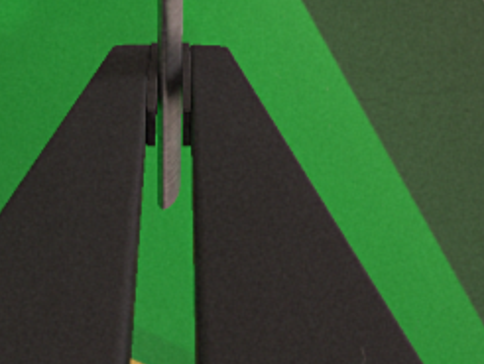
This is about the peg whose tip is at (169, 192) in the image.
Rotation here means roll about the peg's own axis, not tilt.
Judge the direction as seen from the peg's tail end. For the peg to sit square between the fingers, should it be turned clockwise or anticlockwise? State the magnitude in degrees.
Anticlockwise, 15.2°
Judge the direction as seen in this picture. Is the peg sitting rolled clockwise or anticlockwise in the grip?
Clockwise
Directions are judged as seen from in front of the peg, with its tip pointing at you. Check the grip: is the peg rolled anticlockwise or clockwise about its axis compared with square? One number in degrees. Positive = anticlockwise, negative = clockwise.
15.2
